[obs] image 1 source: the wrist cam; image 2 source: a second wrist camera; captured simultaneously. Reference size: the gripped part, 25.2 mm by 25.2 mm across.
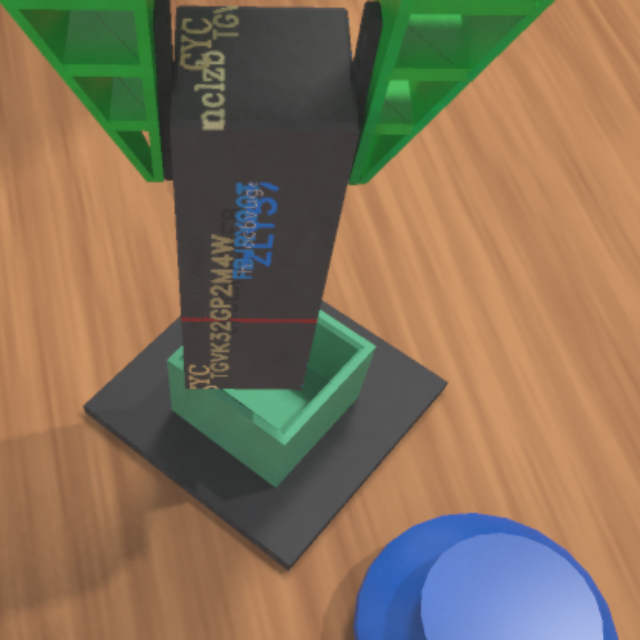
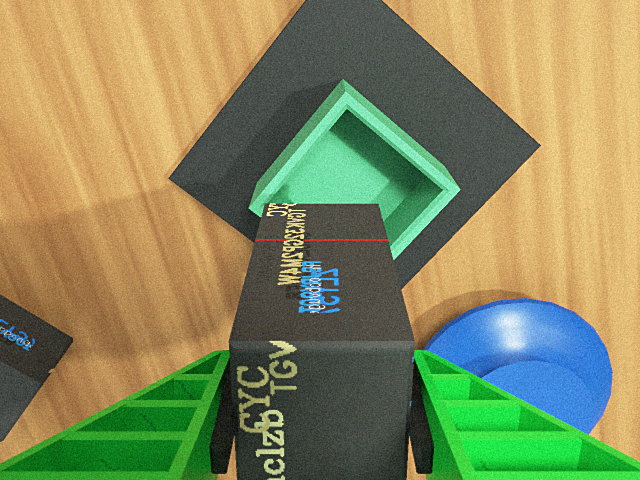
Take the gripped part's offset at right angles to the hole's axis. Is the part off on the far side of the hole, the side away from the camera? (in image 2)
Yes
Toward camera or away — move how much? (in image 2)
8.1 mm toward the camera.
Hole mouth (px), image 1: (272, 353)
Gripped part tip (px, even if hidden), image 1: (243, 343)
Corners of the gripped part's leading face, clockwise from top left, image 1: (191, 300), (294, 301), (298, 389), (188, 387)
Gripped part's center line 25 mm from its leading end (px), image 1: (249, 258)
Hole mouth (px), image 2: (354, 199)
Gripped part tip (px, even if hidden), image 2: (321, 254)
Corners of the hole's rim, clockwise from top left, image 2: (347, 109), (443, 191), (360, 280), (265, 206)
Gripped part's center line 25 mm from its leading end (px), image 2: (321, 304)
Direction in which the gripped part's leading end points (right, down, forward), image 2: [0.00, -0.36, 0.93]
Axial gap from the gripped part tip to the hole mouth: 14.8 mm
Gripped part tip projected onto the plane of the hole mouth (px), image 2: (321, 232)
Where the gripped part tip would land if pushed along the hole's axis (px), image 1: (240, 382)
